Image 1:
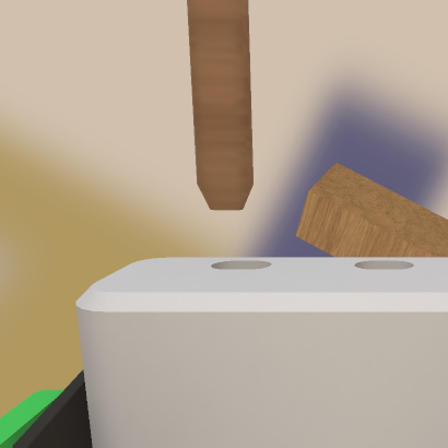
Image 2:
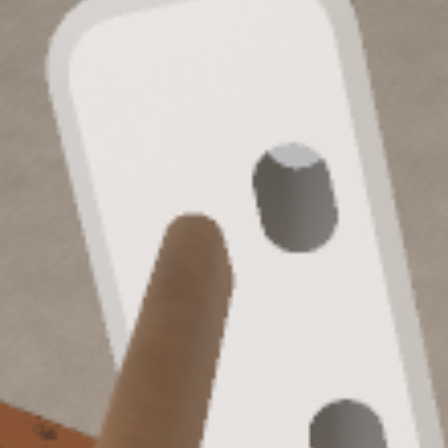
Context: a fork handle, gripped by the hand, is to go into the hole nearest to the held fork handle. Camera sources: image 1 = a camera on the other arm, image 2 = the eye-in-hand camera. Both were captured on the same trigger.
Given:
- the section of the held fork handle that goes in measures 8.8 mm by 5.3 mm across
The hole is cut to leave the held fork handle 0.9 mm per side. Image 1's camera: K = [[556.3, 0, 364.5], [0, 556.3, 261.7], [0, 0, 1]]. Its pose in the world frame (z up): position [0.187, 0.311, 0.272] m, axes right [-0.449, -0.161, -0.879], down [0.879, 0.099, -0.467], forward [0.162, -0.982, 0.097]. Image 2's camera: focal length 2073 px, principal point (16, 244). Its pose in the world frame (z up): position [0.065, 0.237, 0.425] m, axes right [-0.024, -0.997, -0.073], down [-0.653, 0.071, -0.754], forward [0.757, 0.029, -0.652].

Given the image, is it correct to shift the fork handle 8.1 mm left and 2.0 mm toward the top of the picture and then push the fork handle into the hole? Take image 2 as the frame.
No. That move goes the wrong way. Swing the fork handle's back end 2.1 deg right, pivoting on its leading end. Move the fork handle 8.1 mm right and 2.0 mm toward the top of the picture. Then guide it straight in.
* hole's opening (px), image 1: (241, 264)
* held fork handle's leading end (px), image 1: (226, 208)
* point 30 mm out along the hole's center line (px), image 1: (232, 90)
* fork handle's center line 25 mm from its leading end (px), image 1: (219, 41)
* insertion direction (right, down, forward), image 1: [0.00, 0.98, 0.22]
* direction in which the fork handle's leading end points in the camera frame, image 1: [-0.02, 0.97, 0.26]
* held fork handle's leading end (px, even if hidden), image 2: (202, 247)
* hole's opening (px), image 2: (295, 198)
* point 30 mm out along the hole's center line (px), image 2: (296, 290)
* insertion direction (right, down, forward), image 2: [0.13, -0.26, 0.96]
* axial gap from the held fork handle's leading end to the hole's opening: 11.1 mm
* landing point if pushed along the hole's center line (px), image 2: (206, 216)
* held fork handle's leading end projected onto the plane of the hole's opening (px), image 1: (230, 276)
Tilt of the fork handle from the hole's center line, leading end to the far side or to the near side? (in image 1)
far side
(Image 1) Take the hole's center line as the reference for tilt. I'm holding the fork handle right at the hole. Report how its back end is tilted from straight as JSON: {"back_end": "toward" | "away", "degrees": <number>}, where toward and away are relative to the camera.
{"back_end": "toward", "degrees": 2.7}
